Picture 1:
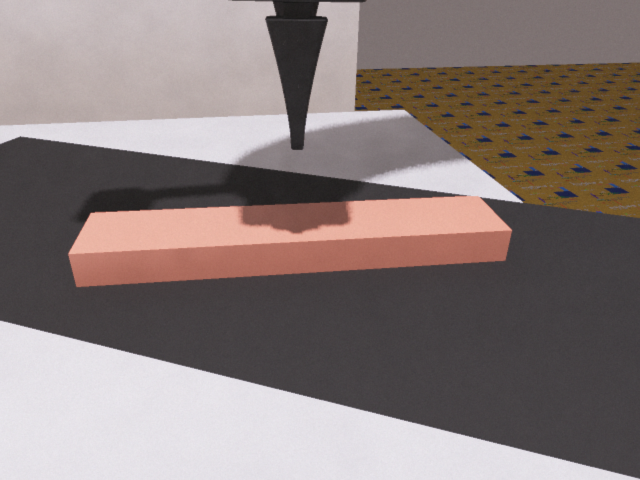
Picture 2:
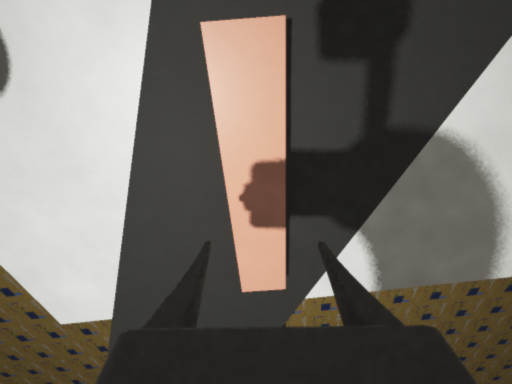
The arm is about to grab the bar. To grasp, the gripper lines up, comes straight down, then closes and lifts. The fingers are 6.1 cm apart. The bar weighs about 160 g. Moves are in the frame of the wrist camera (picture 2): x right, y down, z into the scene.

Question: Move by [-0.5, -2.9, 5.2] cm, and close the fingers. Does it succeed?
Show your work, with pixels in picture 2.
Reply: Open fingertips: [217, 191] and [293, 192]
Their height above the table: 0.8 cm
Way in: clear.
The fingers overlap it by 1.0 cm from their tips.
Width at the pads: 4.4 cm
Once gripped, the pads press on it about 5° from head-on.
Weight: about 160 g
Center of mass: [256, 192], 0.0 cm horizontally from the middle of where it's gripped
The pads can hold that.
Answer: Yes

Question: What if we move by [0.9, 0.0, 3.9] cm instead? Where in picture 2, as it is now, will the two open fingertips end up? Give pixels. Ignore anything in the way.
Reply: [234, 231] and [315, 231]

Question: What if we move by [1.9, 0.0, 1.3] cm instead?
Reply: [246, 238] and [342, 238]
